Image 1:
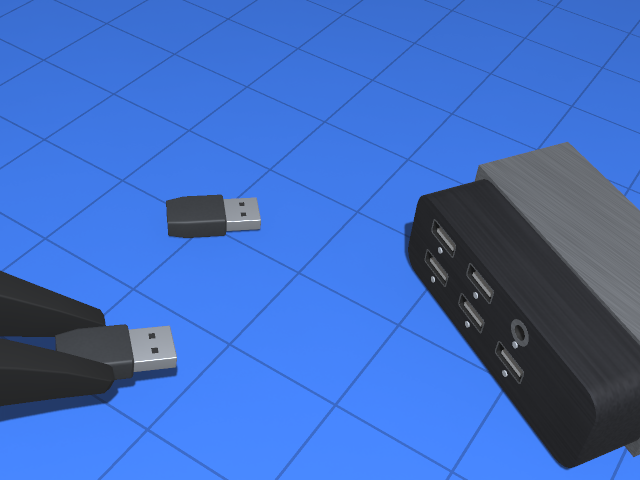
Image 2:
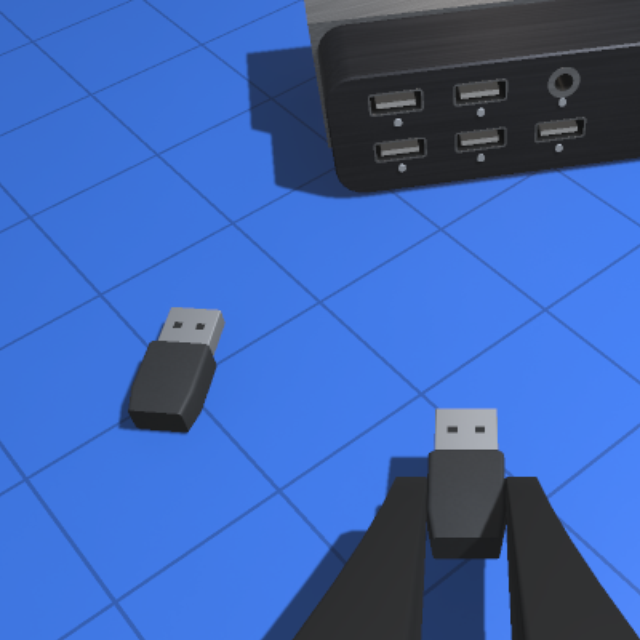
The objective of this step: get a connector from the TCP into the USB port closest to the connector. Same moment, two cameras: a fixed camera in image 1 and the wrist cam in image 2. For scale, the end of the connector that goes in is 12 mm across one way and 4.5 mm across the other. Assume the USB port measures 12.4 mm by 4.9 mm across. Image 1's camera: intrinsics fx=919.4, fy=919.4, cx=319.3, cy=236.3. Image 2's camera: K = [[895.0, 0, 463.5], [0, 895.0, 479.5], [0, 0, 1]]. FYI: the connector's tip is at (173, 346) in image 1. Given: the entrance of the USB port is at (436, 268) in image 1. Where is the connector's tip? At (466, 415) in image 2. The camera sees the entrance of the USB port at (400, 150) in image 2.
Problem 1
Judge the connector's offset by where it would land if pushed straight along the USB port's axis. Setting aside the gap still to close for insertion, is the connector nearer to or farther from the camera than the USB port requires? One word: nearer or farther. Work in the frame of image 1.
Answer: nearer
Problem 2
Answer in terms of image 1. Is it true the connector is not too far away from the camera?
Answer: Yes
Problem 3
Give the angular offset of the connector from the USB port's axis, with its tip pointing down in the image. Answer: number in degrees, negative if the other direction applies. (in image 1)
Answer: 10.9
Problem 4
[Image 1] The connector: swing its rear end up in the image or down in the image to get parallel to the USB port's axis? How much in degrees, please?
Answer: down, 10.9 deg
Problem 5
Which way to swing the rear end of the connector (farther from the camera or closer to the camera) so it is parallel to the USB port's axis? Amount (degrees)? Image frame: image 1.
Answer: closer, 1.8 deg
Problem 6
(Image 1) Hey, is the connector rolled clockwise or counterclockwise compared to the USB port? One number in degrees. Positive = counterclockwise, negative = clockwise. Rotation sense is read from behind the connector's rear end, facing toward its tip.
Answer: -1.5
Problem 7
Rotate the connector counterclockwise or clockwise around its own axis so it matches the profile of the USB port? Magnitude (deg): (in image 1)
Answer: counterclockwise, 1.5 deg
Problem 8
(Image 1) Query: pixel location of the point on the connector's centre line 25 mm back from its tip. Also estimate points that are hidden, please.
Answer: (82, 355)
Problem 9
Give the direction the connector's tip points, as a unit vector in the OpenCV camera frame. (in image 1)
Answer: [0.94, -0.07, 0.32]
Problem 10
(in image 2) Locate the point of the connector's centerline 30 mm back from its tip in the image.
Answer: (466, 540)
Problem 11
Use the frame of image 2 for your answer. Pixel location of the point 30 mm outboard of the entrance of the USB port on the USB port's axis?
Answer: (417, 228)
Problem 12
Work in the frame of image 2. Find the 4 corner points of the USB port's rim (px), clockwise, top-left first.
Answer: (375, 144), (424, 138), (425, 155), (377, 161)
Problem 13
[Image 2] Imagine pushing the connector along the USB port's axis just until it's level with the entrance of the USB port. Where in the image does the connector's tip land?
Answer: (405, 139)
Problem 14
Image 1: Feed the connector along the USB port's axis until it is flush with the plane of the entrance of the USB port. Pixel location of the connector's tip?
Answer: (440, 264)
